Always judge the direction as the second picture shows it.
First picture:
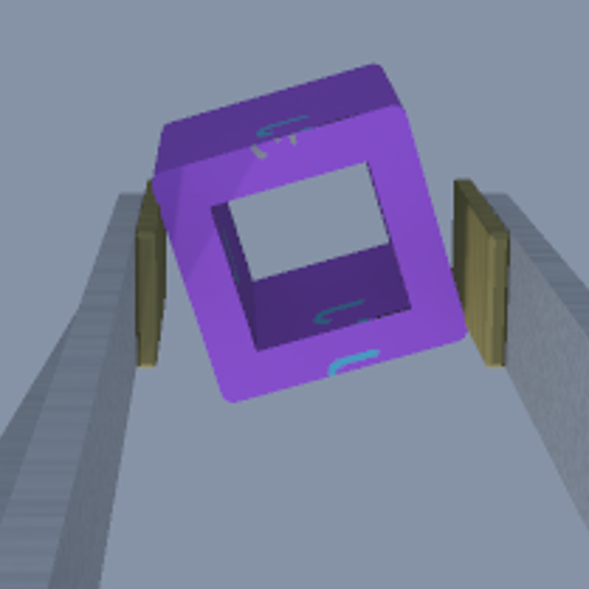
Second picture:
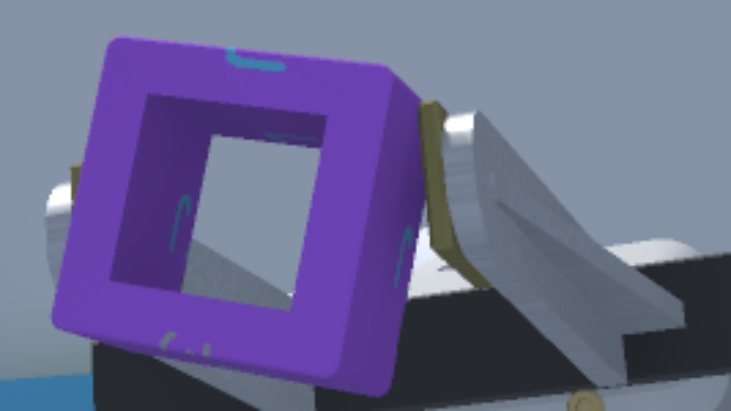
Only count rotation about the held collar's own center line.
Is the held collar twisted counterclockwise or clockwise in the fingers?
clockwise
